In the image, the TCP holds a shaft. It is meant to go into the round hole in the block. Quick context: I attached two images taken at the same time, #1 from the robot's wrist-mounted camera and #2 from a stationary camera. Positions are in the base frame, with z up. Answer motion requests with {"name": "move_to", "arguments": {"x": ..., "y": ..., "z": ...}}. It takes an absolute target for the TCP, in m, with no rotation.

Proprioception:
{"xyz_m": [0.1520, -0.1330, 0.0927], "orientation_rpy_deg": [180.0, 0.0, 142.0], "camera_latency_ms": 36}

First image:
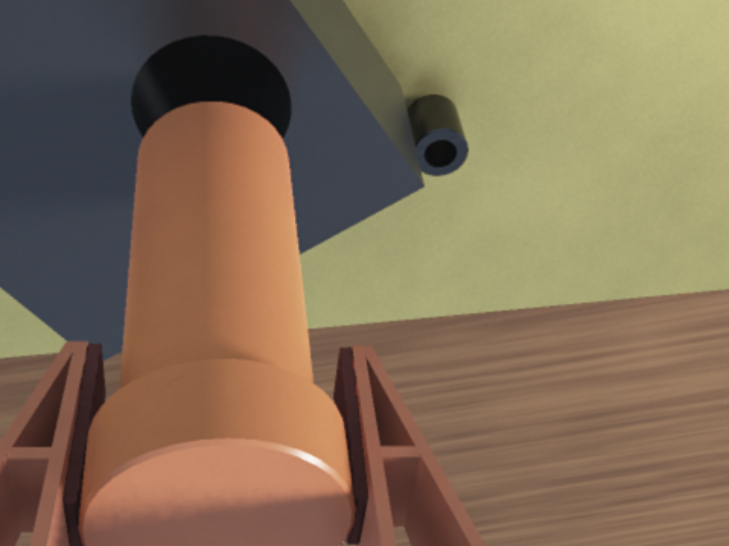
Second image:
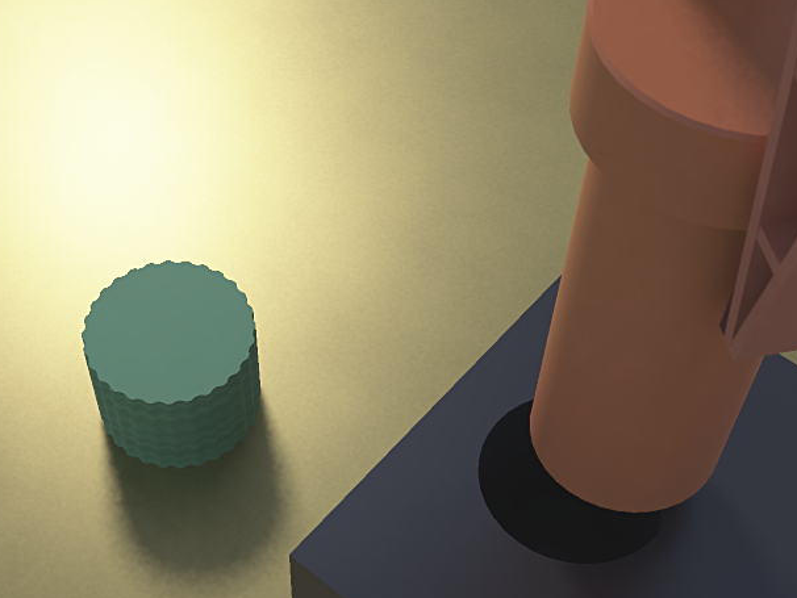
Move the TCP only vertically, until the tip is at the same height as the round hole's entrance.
{"name": "move_to", "arguments": {"x": 0.1520, "y": -0.1330, "z": 0.0850}}

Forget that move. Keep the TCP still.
{"name": "move_to", "arguments": {"x": 0.1520, "y": -0.1330, "z": 0.0927}}
